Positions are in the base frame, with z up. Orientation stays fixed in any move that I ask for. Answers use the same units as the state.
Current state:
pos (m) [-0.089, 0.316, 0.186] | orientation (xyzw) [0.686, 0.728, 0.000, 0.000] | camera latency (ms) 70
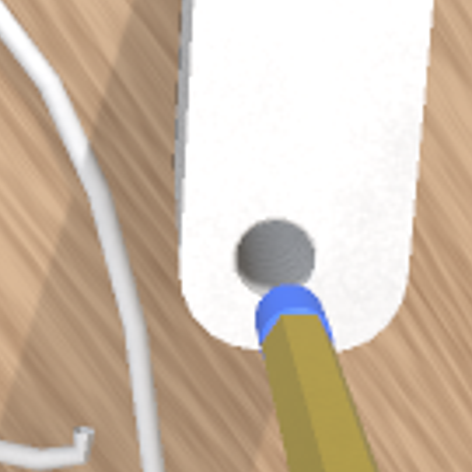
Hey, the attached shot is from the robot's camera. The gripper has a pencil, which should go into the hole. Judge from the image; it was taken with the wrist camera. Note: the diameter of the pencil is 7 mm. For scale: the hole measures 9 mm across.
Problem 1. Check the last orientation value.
[0.686, 0.728, 0.000, 0.000]
